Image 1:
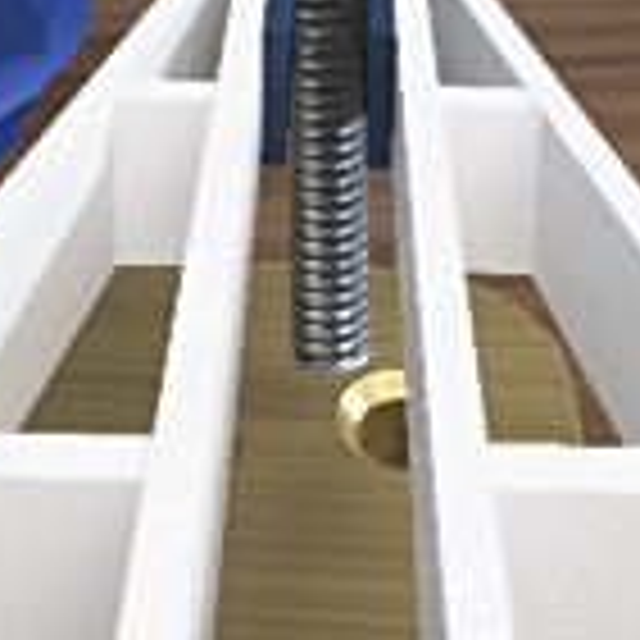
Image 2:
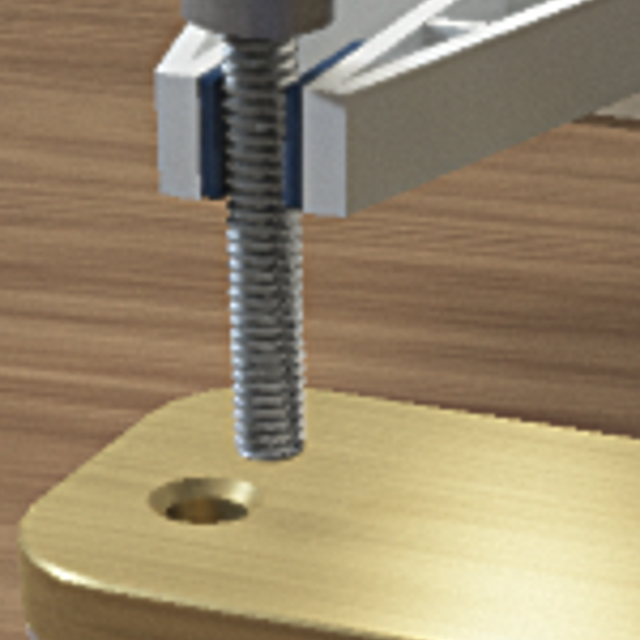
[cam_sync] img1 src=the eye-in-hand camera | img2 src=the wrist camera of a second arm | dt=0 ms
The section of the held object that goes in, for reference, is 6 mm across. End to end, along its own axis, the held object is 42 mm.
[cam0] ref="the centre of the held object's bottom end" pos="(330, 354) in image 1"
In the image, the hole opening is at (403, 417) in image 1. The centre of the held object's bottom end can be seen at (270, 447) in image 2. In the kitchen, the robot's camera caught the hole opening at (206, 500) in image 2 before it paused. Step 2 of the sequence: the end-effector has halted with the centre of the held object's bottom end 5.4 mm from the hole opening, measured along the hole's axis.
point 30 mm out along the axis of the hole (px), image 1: (415, 38)
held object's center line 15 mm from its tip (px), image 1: (330, 154)
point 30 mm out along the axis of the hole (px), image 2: (197, 151)
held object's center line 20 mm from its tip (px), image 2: (264, 223)
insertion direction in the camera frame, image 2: [-0.06, 0.89, 0.46]
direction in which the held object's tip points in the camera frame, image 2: [-0.06, 0.84, 0.54]
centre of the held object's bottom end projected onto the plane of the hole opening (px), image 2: (270, 507)
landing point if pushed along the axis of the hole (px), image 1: (329, 420)

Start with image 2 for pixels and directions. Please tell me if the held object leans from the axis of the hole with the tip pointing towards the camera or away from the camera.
away

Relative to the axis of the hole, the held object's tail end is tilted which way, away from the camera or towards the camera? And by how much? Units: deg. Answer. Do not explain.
6° towards
